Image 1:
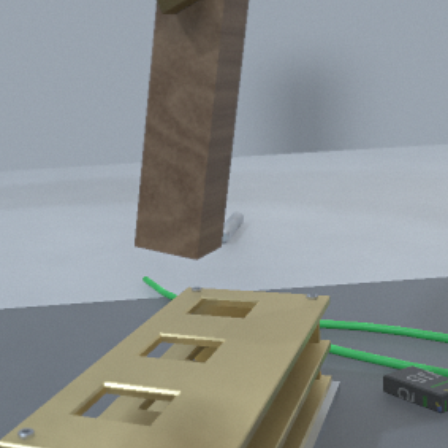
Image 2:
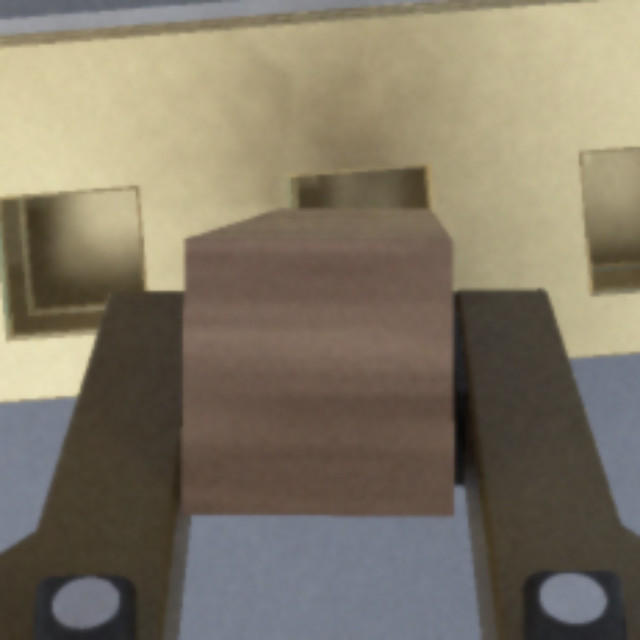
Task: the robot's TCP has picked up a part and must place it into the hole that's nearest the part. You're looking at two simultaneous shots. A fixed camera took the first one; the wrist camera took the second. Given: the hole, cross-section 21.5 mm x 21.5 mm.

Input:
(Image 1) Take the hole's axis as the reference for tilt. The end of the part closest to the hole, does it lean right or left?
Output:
It leans left.
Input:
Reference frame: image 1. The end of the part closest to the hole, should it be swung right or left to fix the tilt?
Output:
It should be swung right.
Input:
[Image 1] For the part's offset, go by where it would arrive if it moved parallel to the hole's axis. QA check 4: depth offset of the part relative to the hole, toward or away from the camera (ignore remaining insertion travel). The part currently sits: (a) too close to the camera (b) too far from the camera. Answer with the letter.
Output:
b
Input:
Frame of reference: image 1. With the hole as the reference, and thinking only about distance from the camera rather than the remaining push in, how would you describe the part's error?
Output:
Further from the camera than the target
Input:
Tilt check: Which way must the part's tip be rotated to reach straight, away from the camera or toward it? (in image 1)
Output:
The tip must be rotated 2° toward the camera.
